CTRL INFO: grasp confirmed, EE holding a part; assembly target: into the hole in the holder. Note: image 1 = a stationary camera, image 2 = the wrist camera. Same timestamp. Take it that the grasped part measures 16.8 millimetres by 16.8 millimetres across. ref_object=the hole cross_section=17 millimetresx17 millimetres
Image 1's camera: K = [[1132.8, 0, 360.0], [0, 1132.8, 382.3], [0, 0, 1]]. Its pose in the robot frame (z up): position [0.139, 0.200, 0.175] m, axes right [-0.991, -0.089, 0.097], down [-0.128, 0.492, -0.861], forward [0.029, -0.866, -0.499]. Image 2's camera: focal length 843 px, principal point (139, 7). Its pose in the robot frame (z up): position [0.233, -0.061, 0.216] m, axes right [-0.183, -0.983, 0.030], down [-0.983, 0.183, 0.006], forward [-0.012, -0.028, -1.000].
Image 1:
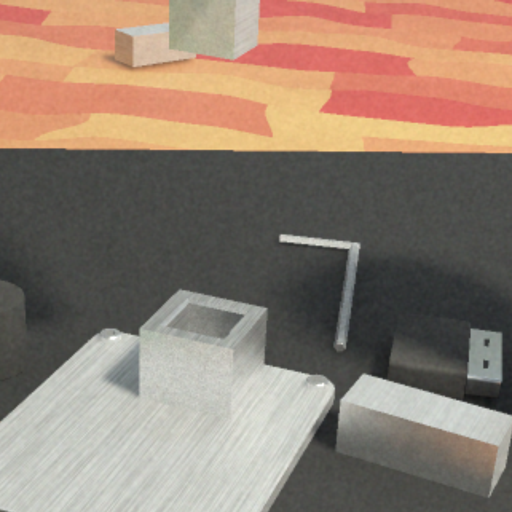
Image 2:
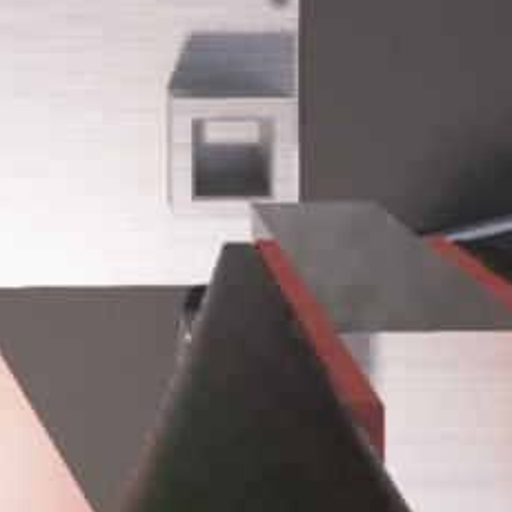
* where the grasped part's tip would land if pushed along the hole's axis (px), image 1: (205, 318)
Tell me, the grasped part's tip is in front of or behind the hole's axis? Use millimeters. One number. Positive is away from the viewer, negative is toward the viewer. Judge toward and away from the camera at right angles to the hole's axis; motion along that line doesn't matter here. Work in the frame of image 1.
0.0
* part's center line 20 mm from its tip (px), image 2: (353, 319)
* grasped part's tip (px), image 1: (214, 47)
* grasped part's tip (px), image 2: (311, 263)
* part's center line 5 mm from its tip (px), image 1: (214, 26)
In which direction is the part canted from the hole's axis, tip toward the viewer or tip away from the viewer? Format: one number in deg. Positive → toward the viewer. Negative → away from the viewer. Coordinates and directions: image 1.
0
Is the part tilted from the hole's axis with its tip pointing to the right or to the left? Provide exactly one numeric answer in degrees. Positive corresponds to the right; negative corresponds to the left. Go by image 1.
0
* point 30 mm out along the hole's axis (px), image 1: (208, 218)
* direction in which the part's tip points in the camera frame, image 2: [-0.03, -0.01, 1.00]
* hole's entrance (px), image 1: (205, 318)
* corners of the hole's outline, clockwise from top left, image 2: (195, 121), (270, 121), (270, 196), (195, 197)
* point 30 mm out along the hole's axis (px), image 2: (255, 188)
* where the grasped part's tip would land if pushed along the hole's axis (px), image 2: (233, 159)
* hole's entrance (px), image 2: (233, 159)
